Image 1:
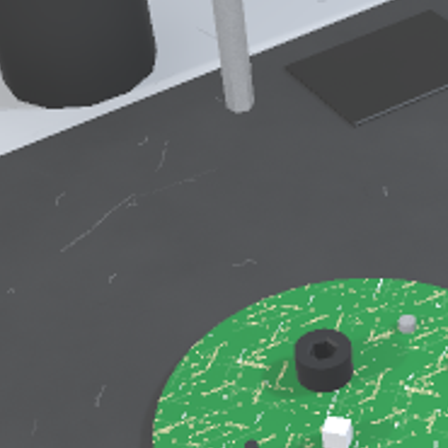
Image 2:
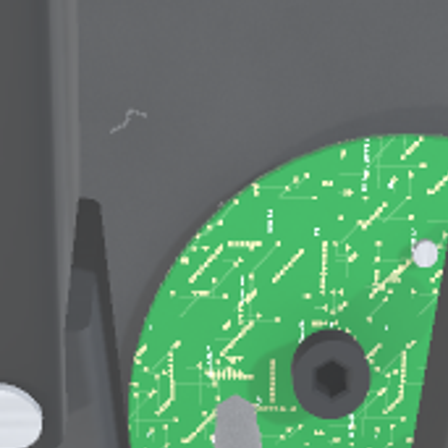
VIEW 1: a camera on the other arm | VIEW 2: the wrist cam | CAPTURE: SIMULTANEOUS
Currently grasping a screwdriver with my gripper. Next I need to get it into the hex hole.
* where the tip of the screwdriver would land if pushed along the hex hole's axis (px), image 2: (234, 313)
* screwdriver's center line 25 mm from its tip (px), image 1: (229, 15)
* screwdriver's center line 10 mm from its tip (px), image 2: (237, 436)
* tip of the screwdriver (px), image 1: (240, 106)
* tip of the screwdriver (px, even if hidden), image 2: (235, 415)
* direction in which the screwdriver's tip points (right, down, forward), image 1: [0.07, 0.62, 0.78]
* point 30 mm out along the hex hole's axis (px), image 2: (342, 424)
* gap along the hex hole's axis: 69 mm
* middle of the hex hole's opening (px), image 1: (322, 348)
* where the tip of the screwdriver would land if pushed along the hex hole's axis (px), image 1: (269, 307)

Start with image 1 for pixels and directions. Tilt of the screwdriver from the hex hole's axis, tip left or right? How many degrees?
left, 1 degree
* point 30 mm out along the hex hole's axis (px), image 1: (314, 269)
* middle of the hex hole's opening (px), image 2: (331, 380)

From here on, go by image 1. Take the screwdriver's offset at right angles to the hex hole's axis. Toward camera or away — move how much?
21 mm toward the camera.

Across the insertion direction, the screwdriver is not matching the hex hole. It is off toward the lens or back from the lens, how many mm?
Back from the lens, 21 mm.
